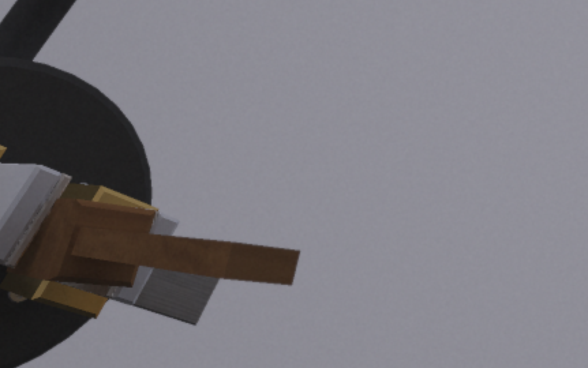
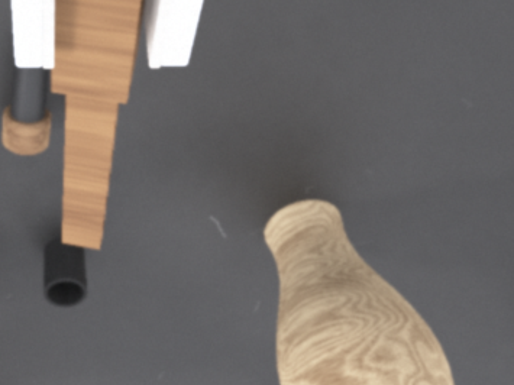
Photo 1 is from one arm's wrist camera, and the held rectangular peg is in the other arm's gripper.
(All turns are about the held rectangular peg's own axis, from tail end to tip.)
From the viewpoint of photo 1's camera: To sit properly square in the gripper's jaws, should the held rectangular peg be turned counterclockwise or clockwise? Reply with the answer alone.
clockwise

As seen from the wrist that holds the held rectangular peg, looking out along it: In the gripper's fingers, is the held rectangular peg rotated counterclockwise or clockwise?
clockwise

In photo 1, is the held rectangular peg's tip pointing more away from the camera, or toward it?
toward

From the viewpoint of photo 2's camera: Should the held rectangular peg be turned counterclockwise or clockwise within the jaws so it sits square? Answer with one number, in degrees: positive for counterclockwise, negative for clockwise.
12.8

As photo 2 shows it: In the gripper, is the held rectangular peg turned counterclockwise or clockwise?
clockwise
